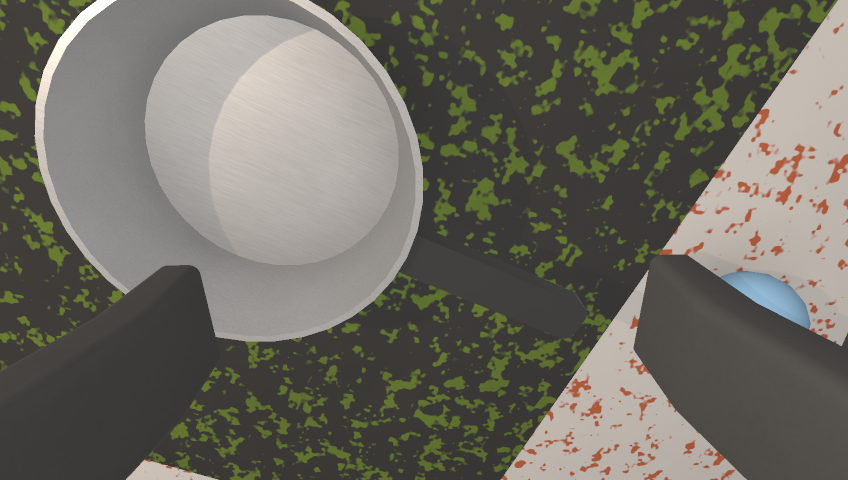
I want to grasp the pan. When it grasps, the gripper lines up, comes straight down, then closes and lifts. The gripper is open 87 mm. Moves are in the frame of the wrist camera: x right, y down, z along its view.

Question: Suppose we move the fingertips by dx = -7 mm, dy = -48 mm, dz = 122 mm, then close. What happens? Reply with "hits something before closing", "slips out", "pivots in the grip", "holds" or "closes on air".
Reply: pivots in the grip
